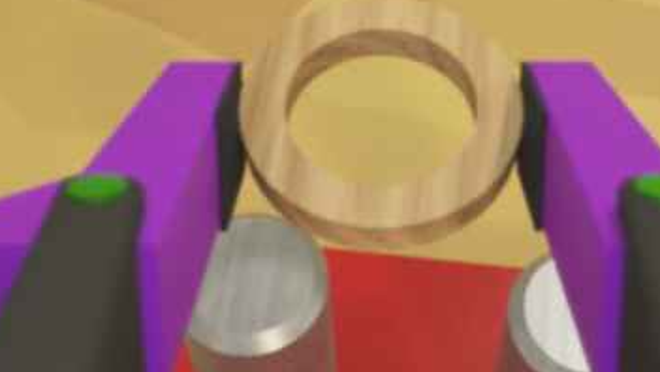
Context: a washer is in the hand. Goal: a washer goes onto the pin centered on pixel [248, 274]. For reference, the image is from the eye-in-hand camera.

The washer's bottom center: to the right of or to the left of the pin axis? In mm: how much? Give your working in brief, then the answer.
Bottom at [381, 129], pin at [248, 274]
Gap along the axis ≈ 28.9 mm
Pushed straight on, it lands at [381, 248]
Its miss has a component of 134.2 px to the right
Scale that way ≈ 7.36 px/mm
Offset = 134.2 / 7.36 = 18.2 mm
Answer: 18.2 mm right
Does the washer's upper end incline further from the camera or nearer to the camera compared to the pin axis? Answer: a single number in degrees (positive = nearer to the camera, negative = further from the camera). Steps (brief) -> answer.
If it were straight, the washer would be seen about 34° from end-on
It's seen about 34° from end-on
Its upper end leans 34 - 34 = 0°
Answer: 0
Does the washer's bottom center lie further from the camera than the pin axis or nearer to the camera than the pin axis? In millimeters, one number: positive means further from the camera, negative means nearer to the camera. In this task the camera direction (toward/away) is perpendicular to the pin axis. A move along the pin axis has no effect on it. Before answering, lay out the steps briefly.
Bottom at [381, 129], pin at [248, 274]
Gap along the axis ≈ 28.9 mm
Pushed straight on, it lands at [381, 248]
Its miss has a component of 10.8 px further from the camera
Scale that way ≈ 6.59 px/mm
Offset = 10.8 / 6.59 = 1.6 mm
Answer: 1.6
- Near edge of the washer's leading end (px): [399, 250]
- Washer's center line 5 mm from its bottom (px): [381, 104]
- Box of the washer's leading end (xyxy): [244, 24, 517, 251]
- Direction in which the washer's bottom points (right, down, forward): [0.00, 0.63, 0.78]
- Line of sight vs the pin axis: 28 degrees
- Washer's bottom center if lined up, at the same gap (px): [225, 157]
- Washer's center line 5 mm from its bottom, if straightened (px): [381, 104]
